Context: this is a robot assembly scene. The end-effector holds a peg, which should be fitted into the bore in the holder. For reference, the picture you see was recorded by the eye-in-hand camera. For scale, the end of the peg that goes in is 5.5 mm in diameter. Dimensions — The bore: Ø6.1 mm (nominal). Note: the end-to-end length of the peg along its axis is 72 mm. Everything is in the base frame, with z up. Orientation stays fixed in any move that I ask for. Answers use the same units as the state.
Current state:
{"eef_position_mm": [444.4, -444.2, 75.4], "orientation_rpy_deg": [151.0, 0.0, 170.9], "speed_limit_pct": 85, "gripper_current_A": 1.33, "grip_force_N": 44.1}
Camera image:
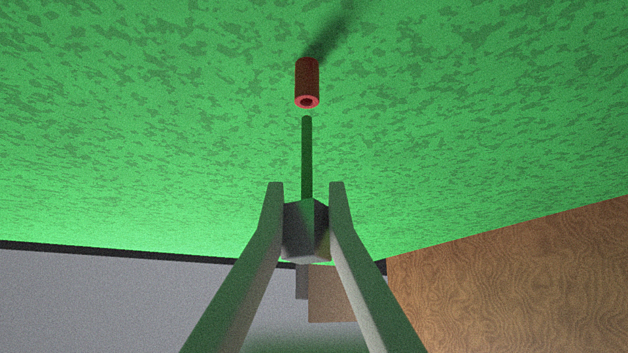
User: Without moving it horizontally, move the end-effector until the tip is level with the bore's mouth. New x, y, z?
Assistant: [444.4, -444.2, 66.6]
